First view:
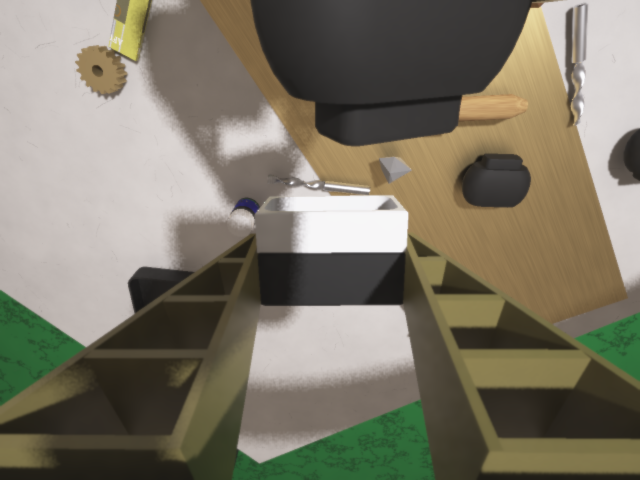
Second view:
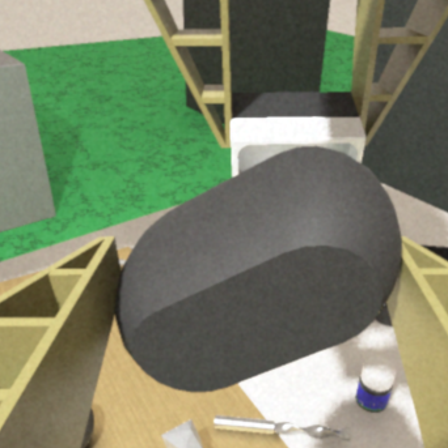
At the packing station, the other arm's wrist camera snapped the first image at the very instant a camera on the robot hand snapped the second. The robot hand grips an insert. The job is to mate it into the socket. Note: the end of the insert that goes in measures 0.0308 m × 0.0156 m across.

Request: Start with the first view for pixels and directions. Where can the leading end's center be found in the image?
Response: [386, 131]

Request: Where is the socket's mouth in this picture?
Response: [330, 203]

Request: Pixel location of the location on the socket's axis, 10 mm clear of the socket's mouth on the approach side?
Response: [330, 162]

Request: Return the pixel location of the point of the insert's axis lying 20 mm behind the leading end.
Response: [396, 29]

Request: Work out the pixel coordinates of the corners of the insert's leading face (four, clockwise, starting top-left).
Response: [313, 131], [414, 118], [458, 131], [348, 148]

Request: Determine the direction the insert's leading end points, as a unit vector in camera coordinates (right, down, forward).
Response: [-0.01, 0.87, 0.50]

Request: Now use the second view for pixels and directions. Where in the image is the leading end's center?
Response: [252, 199]

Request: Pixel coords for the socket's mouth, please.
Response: [296, 169]

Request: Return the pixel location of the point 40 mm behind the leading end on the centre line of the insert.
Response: [252, 312]

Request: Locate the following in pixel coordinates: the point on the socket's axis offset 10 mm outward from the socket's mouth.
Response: [300, 193]

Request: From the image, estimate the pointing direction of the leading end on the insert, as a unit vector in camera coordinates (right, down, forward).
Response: [-0.01, -0.58, 0.82]

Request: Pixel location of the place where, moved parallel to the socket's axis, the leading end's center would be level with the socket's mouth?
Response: [250, 156]

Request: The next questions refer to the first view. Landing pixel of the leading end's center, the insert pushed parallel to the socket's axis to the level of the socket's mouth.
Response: [383, 206]

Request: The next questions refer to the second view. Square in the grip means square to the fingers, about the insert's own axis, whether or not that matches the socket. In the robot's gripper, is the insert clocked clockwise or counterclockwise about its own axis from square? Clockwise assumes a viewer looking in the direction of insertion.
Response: counterclockwise

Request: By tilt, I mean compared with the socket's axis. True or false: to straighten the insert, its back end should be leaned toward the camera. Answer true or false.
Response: false

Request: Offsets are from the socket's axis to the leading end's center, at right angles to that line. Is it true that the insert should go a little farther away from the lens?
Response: Yes

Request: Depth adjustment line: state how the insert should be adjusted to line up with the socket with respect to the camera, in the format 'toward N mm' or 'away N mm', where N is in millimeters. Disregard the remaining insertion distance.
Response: away 6.0 mm

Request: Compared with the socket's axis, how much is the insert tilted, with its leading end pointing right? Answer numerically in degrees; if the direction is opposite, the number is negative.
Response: 0.4

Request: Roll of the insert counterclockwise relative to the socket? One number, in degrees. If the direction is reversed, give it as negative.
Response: 29.9

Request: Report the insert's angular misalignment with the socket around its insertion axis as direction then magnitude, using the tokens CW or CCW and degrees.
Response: CCW 29.9
